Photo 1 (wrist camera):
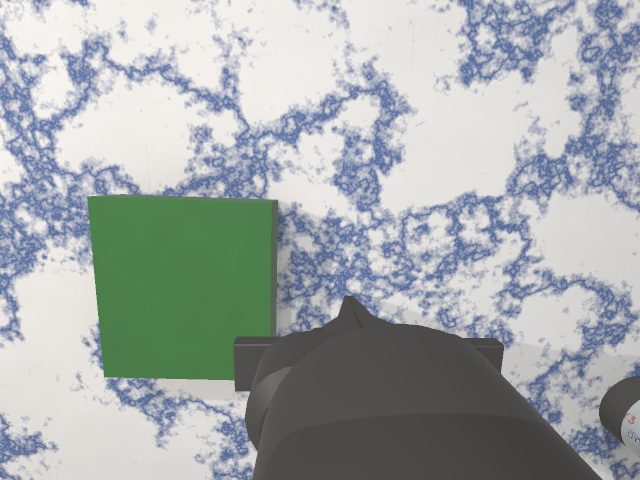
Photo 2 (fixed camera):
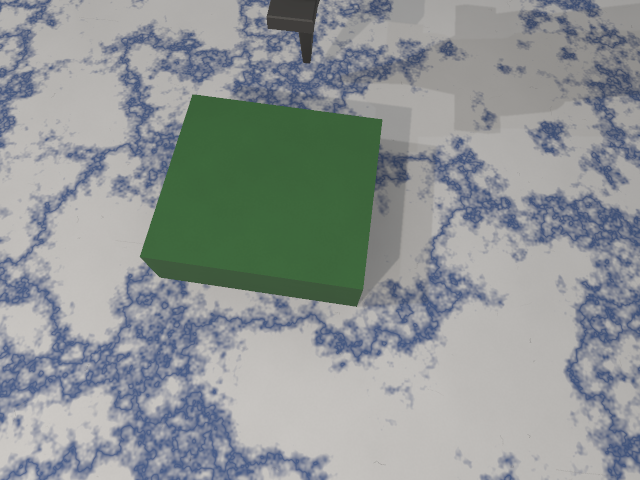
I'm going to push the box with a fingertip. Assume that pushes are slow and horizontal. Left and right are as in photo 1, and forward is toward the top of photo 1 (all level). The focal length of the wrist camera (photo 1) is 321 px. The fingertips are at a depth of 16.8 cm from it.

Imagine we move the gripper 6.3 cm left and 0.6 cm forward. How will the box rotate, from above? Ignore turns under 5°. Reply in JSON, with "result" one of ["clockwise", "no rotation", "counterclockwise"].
{"result": "no rotation"}

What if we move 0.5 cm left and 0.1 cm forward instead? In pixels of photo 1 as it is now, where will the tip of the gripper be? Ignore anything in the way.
[339, 296]

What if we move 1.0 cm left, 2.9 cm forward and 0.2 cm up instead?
[329, 244]

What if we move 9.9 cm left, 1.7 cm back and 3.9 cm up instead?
[115, 374]

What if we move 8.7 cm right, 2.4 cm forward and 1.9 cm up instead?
[545, 262]
